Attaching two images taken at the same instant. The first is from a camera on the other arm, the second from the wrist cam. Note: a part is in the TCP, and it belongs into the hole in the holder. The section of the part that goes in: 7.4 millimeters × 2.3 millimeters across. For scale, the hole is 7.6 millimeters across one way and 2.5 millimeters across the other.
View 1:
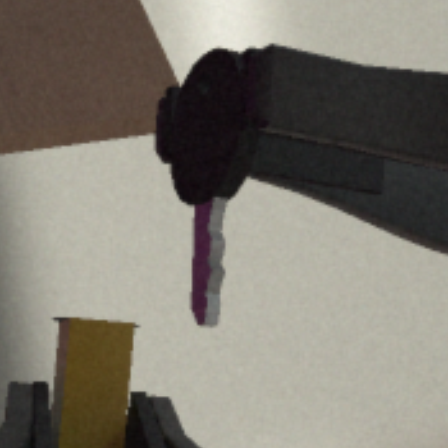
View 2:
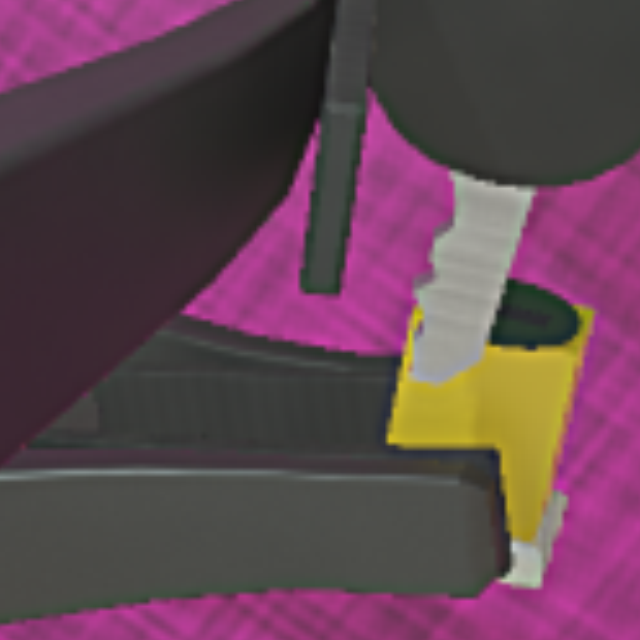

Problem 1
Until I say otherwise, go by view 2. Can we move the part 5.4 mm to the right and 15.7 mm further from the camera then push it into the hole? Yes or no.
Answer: No. Tilt the part's back end 4.9° to the left, pivoting on its leading end. Roll it 13.2° clockwise, as seen from its back end. Then make that move, and push it straight in.
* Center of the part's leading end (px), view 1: x=207, y=325
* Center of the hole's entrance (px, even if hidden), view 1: x=95, y=323
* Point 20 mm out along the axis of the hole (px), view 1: x=106, y=191
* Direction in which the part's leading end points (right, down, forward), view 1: [-0.08, 0.96, -0.25]
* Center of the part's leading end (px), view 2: x=424, y=375
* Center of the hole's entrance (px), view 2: x=505, y=311
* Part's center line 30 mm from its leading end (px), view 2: x=528, y=39
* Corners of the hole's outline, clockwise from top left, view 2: x=466, y=294, x=551, y=316, x=545, y=328, x=459, y=306
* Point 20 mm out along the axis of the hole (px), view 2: x=550, y=102
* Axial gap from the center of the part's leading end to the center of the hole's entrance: 0.9 mm
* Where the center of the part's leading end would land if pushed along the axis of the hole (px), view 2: x=422, y=384
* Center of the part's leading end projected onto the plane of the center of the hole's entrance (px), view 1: x=207, y=331
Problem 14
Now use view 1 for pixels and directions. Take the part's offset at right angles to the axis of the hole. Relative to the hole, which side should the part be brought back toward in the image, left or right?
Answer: Left
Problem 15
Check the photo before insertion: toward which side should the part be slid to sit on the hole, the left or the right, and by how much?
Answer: The left, 16.6 mm
